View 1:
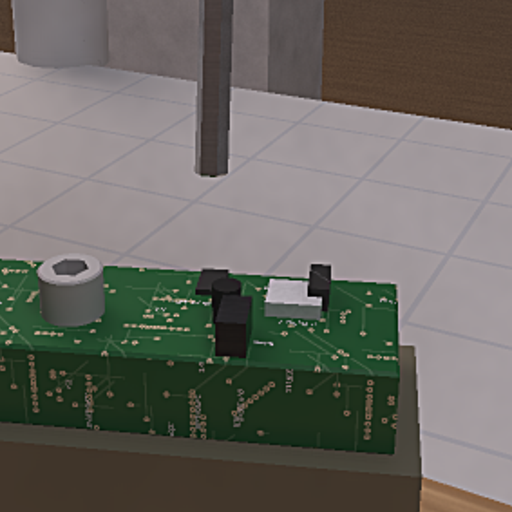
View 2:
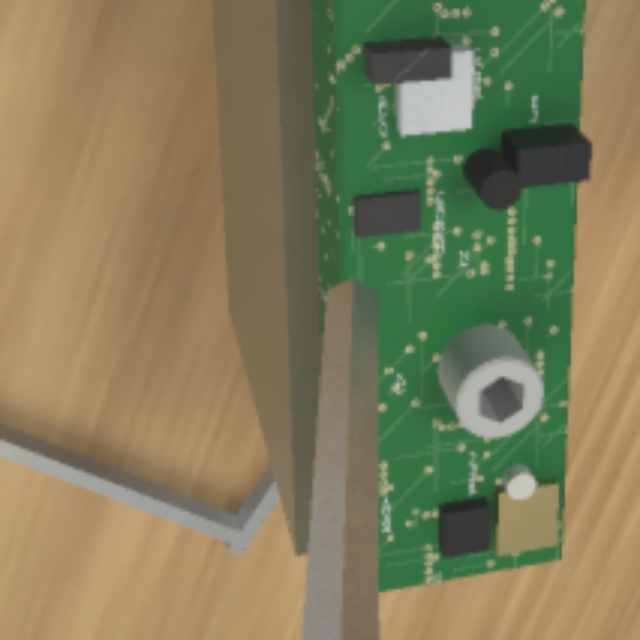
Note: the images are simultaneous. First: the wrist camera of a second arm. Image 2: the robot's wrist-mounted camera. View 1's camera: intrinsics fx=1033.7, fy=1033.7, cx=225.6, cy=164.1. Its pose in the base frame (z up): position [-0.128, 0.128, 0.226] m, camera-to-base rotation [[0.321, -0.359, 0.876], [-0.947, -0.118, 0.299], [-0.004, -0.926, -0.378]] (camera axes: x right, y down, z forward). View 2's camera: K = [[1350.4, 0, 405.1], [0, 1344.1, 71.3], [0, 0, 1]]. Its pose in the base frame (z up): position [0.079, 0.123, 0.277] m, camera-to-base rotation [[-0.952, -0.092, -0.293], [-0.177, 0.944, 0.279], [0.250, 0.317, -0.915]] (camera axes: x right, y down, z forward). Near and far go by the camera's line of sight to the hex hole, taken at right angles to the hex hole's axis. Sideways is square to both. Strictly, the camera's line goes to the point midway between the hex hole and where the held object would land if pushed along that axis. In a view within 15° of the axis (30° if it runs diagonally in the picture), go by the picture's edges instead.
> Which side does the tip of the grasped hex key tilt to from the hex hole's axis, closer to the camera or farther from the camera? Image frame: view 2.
Farther

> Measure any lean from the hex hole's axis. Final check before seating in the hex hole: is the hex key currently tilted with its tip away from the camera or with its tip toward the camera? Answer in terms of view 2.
It is tilted with its tip 5.7° away from the camera.

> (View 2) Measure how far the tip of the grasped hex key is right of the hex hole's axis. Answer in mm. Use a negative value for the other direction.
-9.9

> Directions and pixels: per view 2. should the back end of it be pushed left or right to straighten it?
right

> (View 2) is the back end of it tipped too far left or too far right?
left

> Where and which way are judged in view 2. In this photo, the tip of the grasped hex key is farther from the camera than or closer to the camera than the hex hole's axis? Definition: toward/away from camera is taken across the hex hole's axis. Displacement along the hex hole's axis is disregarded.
Closer
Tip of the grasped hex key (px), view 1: [211, 174]
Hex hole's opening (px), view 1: [70, 267]
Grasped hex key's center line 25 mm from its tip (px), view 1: [215, 40]
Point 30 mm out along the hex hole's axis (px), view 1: [58, 105]
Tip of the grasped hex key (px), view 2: [352, 302]
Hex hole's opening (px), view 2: [501, 399]
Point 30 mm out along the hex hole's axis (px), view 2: [593, 556]
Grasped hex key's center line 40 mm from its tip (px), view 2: [343, 547]
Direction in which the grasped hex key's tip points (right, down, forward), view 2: [-0.02, -0.33, 0.95]
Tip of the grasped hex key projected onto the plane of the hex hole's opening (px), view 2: [332, 260]
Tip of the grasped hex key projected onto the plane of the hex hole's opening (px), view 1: [211, 223]

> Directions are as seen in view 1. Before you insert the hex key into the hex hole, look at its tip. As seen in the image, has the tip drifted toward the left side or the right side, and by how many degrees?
The left side, 3.1 degrees

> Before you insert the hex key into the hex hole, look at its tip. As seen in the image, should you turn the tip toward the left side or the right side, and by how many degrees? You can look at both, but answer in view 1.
The right side, 3.1 degrees
